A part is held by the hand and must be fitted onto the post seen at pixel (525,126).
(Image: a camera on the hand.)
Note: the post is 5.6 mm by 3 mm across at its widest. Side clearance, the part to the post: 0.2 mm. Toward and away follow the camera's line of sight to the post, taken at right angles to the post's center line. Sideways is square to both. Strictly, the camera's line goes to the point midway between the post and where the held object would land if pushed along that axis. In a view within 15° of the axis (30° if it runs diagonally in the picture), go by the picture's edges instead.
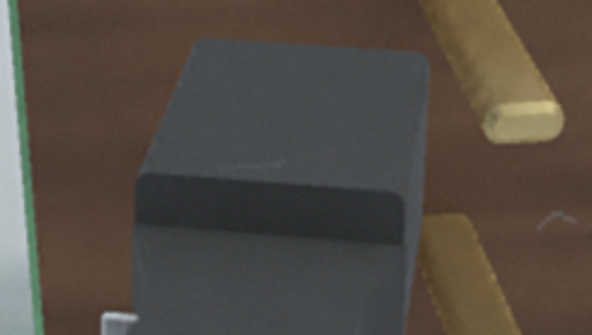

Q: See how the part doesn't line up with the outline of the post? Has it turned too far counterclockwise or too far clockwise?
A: clockwise

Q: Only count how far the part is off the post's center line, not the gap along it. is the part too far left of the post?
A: yes

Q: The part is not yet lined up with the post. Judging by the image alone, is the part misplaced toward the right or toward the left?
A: Toward the left

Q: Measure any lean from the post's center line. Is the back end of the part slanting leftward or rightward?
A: It slants leftward.

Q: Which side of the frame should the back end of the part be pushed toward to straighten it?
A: Right

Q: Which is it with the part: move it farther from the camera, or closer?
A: Move it farther from the camera, 8.0 mm.

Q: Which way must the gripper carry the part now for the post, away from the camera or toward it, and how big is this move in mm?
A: Away from the camera, 8.0 mm.

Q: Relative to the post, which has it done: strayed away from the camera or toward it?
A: toward
